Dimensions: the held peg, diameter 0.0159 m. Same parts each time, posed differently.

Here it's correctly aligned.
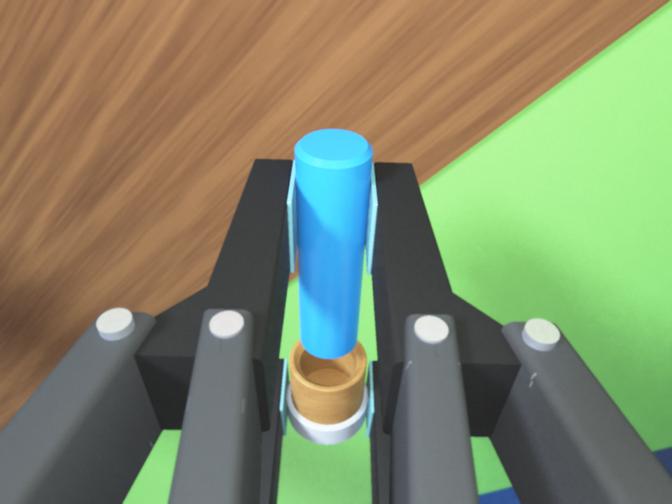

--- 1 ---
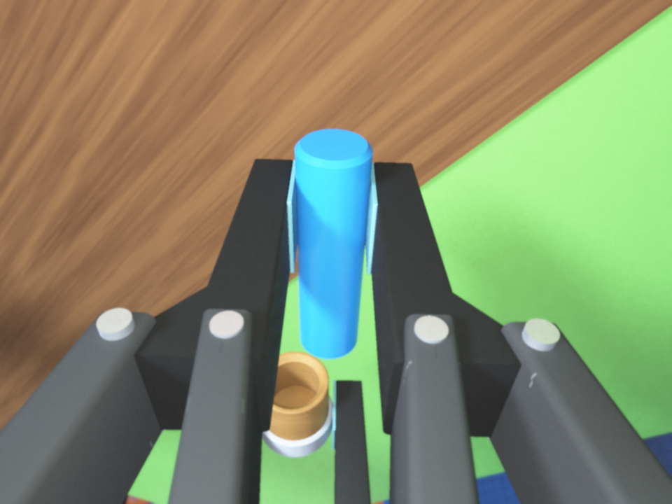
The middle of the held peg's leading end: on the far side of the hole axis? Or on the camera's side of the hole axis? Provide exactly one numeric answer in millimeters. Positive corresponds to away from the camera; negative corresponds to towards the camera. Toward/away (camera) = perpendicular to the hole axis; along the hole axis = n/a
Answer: -3
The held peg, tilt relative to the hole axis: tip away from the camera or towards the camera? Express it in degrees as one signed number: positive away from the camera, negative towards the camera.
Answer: -2.6
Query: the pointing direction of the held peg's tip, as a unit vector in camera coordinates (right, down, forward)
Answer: [-0.03, 0.77, 0.64]
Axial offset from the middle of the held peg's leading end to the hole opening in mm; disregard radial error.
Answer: 24 mm
